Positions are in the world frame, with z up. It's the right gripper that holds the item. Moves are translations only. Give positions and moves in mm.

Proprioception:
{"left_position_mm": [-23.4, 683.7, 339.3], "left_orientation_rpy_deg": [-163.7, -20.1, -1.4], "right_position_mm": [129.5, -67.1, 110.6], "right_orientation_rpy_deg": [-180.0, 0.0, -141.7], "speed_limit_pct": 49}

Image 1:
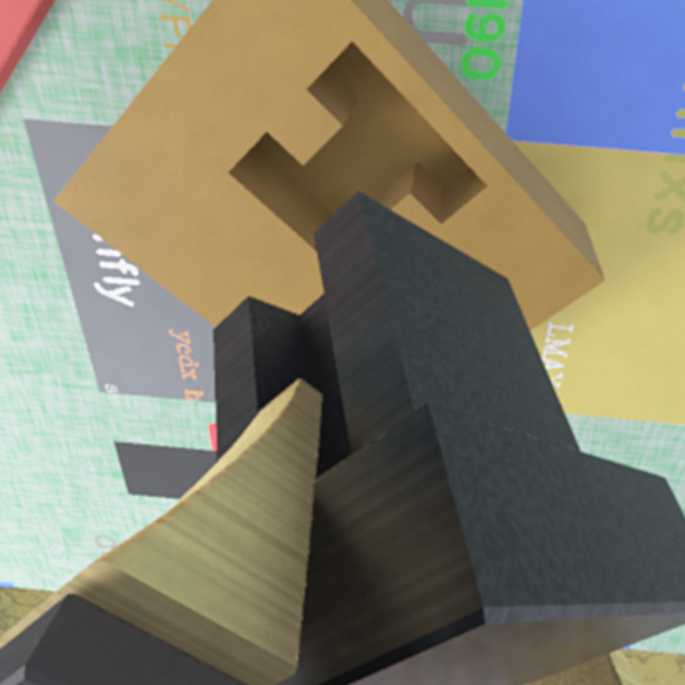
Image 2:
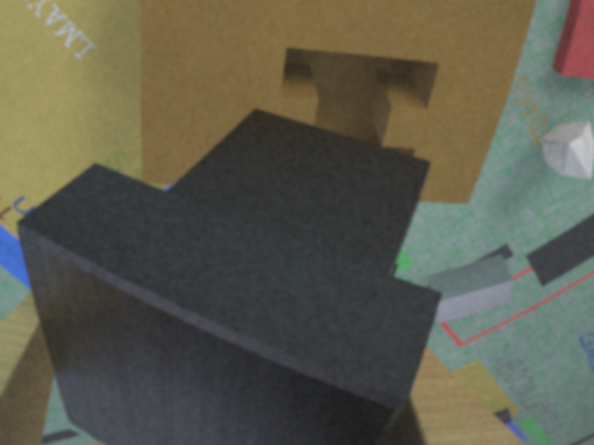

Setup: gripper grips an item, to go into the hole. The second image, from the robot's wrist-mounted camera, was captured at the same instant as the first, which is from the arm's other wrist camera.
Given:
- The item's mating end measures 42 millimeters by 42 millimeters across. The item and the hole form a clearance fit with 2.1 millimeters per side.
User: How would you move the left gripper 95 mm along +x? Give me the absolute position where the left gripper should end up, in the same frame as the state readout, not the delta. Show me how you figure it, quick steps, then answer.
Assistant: Now at [-23.4, 683.7, 339.3]
Move by [95.0, 0.0, 0.0]
x: -23.4 + 95.0 = 71.6
y: 683.7 + 0.0 = 683.7
z: 339.3 + 0.0 = 339.3
So: [71.6, 683.7, 339.3]
